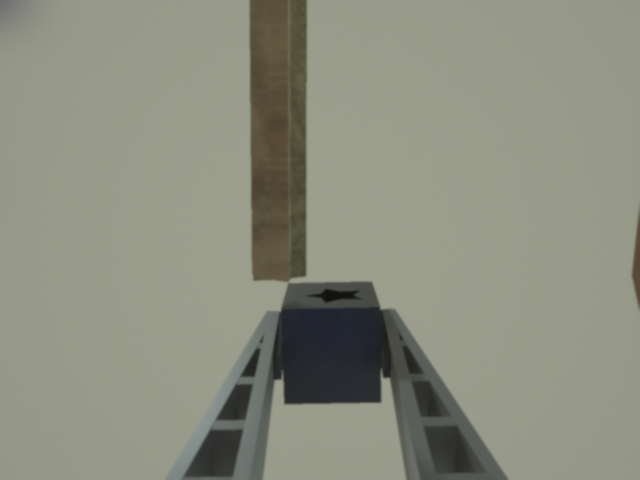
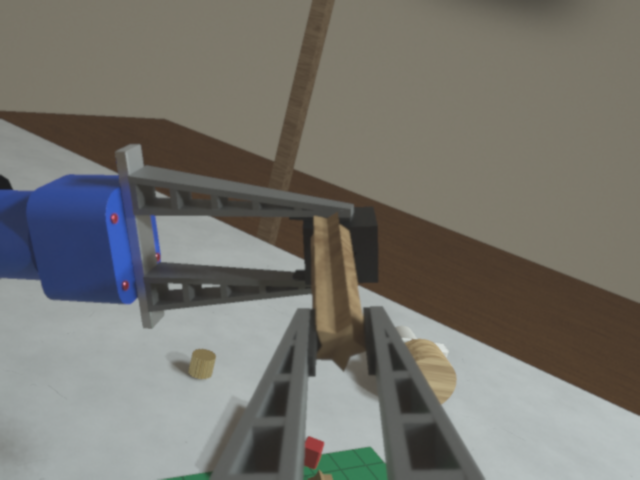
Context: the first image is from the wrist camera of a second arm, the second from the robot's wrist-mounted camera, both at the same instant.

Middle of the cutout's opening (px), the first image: [335, 295]
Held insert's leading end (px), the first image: [276, 277]
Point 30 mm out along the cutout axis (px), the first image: [333, 194]
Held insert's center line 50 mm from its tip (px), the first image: [275, 102]
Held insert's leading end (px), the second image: [328, 228]
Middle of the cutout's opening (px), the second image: [336, 259]
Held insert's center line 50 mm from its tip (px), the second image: [333, 280]
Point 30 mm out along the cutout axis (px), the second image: [338, 288]
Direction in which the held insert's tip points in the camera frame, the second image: [-0.02, -0.38, 0.92]
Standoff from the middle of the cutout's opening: 7 mm
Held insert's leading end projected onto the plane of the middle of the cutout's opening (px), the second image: [328, 223]
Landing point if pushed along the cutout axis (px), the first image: [277, 298]
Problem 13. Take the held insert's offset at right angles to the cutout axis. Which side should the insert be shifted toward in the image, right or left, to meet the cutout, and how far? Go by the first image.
Right, 17 mm
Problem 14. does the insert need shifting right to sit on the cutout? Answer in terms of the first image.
yes
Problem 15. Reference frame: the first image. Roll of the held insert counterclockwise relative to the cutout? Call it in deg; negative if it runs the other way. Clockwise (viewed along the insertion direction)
-27
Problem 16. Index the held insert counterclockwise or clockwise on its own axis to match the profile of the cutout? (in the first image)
Counterclockwise
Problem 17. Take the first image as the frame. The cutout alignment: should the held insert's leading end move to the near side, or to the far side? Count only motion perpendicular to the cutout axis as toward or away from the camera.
Far side
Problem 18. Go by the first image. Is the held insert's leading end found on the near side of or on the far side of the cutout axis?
Near side
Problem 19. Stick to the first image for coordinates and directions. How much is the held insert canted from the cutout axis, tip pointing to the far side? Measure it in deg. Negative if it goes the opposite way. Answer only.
-1
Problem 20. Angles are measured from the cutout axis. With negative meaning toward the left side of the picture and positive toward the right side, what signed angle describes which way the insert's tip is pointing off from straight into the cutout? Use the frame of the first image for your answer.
-2°
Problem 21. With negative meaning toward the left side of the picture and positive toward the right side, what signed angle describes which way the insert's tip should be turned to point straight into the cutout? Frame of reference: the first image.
+2°
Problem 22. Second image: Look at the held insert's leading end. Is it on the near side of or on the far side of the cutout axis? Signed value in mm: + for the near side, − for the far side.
17
